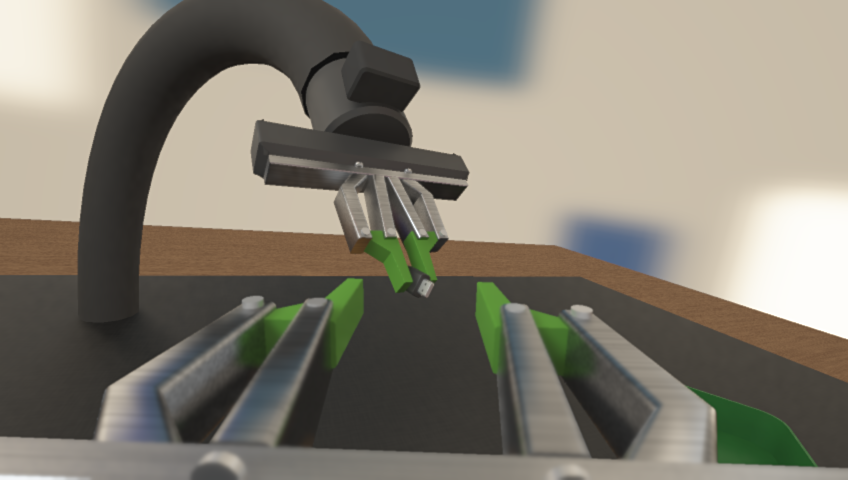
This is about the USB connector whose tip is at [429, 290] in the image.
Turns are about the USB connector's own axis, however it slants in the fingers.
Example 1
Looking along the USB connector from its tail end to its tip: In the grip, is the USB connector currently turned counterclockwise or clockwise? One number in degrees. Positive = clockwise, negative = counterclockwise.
-24

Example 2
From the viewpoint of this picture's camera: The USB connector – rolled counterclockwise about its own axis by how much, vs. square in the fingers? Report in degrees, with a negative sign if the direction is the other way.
-24

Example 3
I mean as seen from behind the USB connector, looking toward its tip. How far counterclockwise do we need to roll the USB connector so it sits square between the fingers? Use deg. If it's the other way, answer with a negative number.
-24

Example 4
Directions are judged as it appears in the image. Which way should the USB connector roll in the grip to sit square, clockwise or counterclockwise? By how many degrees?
24 degrees counterclockwise
